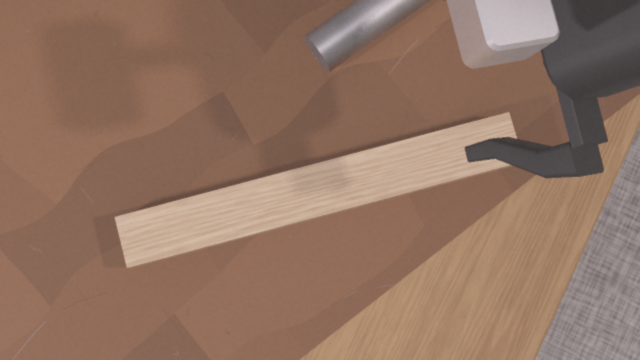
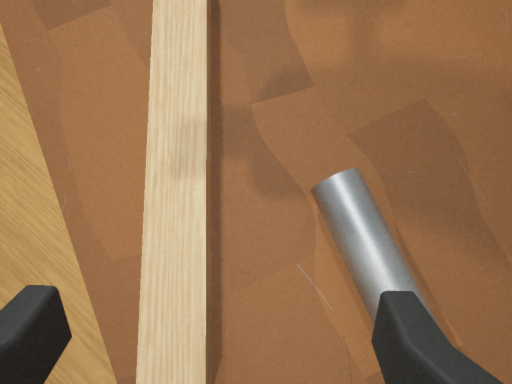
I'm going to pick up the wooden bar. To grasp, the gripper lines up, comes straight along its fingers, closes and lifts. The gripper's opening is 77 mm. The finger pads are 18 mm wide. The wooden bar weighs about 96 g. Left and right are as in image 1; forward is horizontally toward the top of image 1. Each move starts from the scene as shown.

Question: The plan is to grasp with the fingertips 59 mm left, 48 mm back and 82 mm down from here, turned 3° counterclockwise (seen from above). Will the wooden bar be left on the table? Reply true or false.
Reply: true

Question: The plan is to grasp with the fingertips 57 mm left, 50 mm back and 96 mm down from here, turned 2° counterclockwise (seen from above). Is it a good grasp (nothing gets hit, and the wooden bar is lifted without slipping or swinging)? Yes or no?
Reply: Yes

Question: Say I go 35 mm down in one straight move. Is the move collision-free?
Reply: Yes
